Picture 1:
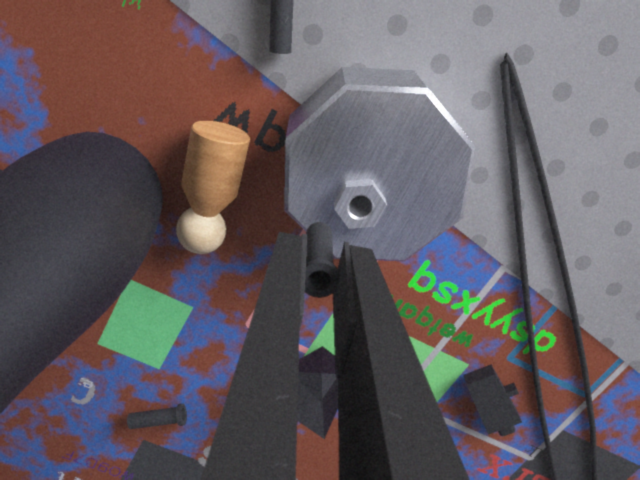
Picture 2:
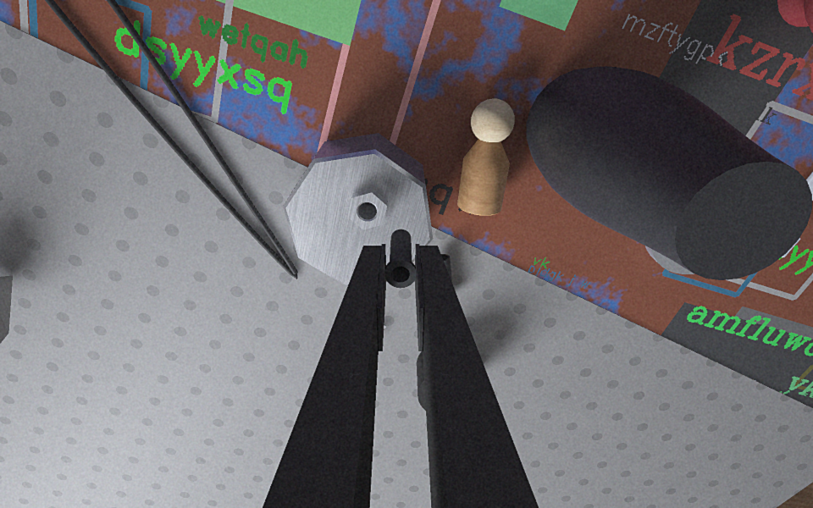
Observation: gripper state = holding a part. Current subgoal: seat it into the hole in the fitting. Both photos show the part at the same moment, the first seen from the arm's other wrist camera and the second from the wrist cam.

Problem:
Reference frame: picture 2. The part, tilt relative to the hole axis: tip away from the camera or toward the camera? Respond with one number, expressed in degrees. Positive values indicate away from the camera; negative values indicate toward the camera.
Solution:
0
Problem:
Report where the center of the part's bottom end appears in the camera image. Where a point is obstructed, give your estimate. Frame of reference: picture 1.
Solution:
[319, 233]
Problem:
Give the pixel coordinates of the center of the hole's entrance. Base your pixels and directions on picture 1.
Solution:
[360, 207]
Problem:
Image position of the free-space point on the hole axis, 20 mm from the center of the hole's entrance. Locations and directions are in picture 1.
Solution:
[364, 232]
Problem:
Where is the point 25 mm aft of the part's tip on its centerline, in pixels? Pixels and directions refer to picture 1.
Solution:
[319, 275]
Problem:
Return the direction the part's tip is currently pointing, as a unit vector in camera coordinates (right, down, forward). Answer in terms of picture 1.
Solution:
[-0.01, -0.46, 0.89]
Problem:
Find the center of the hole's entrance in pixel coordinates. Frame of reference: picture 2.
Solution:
[367, 211]
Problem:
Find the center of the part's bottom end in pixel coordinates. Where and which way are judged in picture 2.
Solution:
[400, 238]
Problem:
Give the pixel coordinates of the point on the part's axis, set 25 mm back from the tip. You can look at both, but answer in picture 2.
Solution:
[400, 270]
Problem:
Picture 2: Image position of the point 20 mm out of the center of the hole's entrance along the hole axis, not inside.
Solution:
[363, 230]
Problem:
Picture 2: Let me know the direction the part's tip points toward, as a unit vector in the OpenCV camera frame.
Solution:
[0.01, -0.45, 0.89]
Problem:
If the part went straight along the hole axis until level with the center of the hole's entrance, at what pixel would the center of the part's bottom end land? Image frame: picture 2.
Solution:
[401, 211]
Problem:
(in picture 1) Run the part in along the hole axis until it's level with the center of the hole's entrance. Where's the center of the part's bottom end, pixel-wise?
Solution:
[319, 199]
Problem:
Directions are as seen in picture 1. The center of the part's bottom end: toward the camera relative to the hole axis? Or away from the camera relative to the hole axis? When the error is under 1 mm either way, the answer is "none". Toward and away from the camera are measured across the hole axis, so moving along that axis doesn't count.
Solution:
toward
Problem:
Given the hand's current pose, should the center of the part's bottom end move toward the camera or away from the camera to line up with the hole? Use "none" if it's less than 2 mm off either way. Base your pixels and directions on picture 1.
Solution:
away
